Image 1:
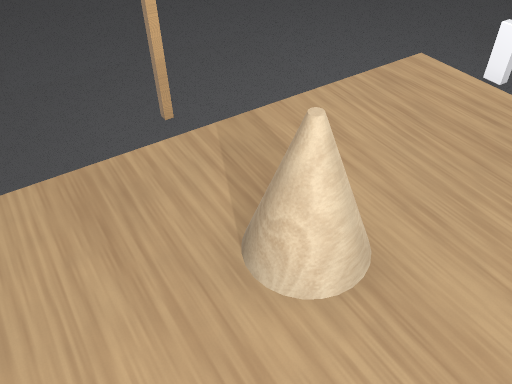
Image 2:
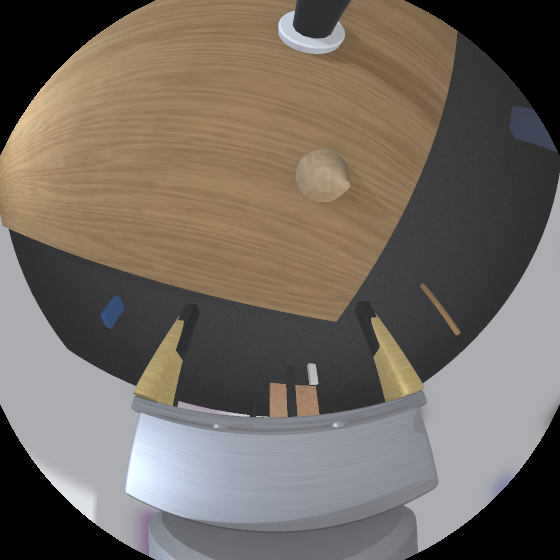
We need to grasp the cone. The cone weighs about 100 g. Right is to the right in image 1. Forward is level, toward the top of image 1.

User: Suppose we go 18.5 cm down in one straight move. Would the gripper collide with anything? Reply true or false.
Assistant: false
